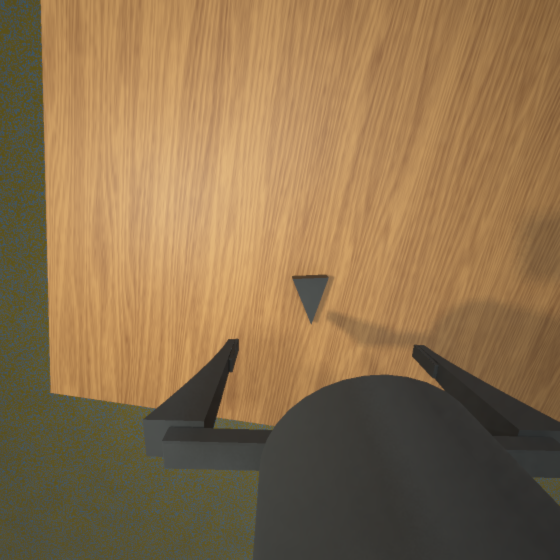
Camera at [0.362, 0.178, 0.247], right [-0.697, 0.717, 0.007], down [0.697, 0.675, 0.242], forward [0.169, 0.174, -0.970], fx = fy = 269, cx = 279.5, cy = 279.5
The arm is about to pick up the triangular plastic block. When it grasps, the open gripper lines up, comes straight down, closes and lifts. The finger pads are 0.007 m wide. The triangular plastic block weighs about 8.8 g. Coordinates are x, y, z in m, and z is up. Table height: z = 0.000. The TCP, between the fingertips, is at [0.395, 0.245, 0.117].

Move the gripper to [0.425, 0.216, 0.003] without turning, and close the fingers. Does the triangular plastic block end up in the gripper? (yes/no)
no

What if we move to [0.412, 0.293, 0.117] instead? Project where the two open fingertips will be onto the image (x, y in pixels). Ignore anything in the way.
[281, 417] and [441, 421]

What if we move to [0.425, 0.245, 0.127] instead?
[195, 392] and [375, 398]

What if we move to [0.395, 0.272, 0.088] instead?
[276, 350] and [417, 354]

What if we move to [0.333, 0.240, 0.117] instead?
[315, 256] and [502, 263]

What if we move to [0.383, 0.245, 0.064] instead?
[260, 298] and [389, 303]

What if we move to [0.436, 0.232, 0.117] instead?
[171, 379] and [339, 384]

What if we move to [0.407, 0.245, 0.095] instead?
[229, 341] and [379, 346]

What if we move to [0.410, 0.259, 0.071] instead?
[248, 341] and [377, 345]
